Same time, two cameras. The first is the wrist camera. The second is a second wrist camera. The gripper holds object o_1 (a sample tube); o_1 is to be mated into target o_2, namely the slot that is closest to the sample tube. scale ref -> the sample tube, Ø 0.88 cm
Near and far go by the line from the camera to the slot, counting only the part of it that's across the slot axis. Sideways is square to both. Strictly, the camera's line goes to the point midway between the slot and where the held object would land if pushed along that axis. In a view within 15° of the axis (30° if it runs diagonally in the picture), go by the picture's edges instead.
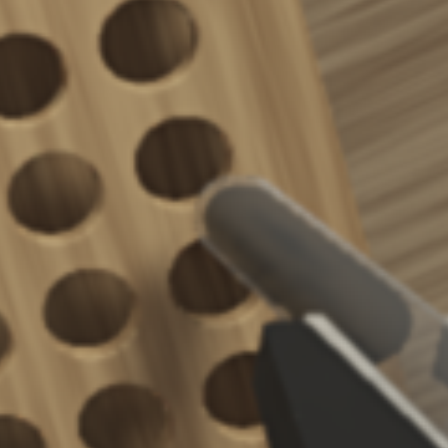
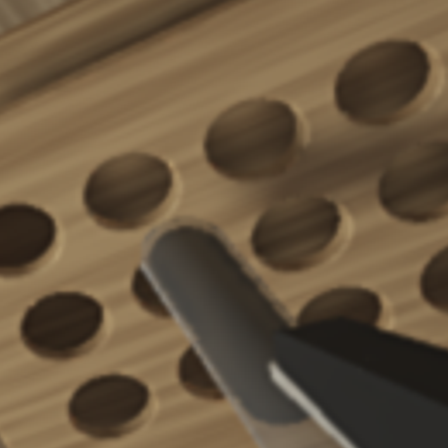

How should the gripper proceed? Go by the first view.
It's lined up and straight, so slide it straight in.
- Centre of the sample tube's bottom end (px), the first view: (235, 212)
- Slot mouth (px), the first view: (184, 163)
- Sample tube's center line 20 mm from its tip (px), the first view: (357, 318)
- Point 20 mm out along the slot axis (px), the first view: (282, 246)
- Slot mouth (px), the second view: (132, 192)
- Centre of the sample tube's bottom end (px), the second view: (180, 248)
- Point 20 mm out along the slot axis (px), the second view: (212, 304)
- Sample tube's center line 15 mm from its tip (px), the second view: (251, 345)
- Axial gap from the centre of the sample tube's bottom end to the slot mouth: 11.2 mm
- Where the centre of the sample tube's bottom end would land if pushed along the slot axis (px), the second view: (138, 191)
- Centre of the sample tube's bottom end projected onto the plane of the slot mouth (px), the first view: (184, 169)
